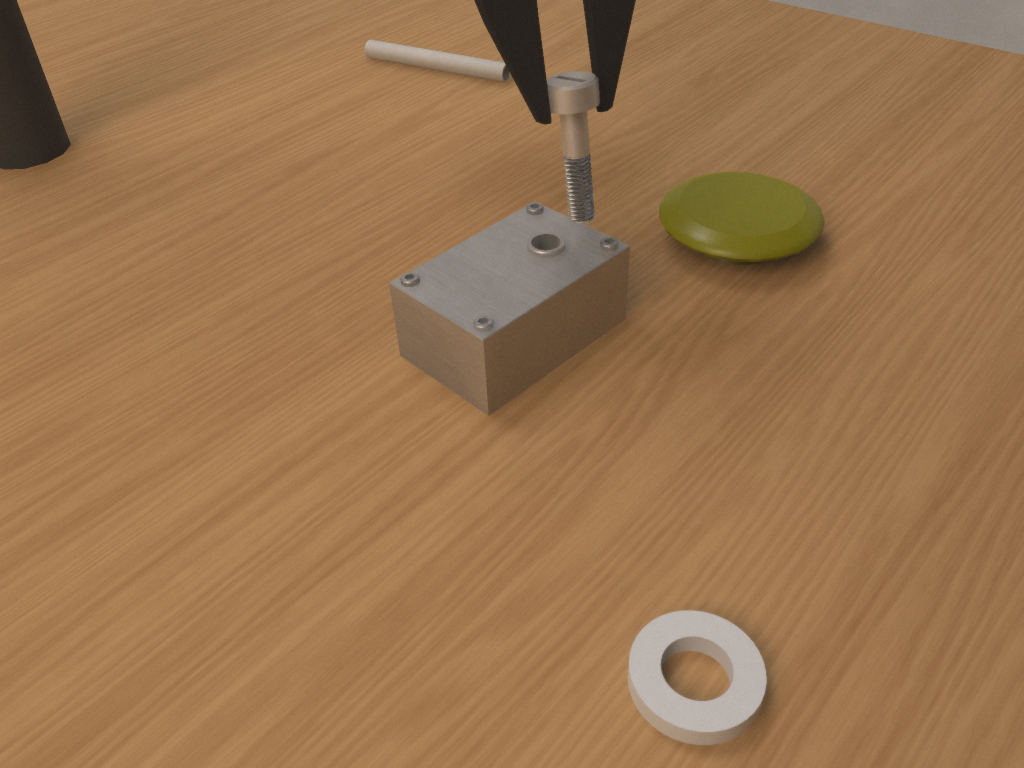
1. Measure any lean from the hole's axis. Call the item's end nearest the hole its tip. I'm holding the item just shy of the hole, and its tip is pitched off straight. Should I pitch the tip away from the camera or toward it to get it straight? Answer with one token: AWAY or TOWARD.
AWAY
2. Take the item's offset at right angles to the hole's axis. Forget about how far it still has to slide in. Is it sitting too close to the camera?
No
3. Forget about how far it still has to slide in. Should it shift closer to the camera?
Yes
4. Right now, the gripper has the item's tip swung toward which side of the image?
Right
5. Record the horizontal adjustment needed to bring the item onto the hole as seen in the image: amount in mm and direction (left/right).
13 mm left
